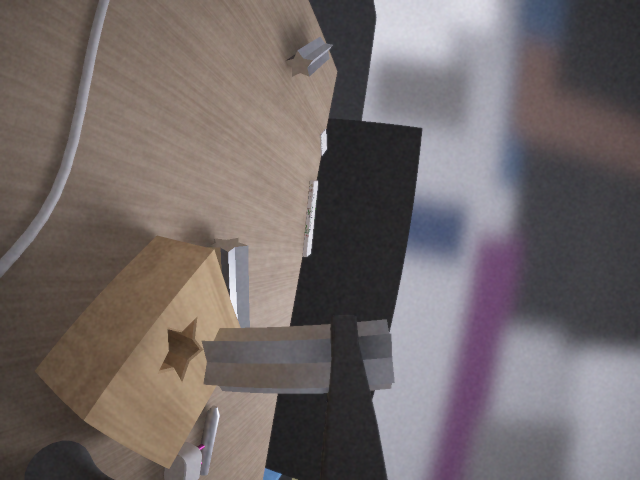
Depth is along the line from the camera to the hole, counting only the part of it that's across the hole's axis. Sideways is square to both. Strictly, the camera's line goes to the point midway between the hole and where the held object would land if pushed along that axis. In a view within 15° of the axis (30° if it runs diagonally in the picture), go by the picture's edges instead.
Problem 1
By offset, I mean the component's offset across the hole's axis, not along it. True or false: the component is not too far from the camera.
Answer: True
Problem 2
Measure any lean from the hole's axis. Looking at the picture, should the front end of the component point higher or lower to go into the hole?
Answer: higher
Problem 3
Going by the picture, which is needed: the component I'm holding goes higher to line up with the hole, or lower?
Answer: lower
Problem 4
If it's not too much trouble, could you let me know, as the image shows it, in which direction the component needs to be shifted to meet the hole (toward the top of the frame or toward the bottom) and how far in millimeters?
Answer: Toward the bottom of the frame, 2 mm
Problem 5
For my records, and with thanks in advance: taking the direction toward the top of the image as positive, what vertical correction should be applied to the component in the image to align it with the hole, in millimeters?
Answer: -2 mm
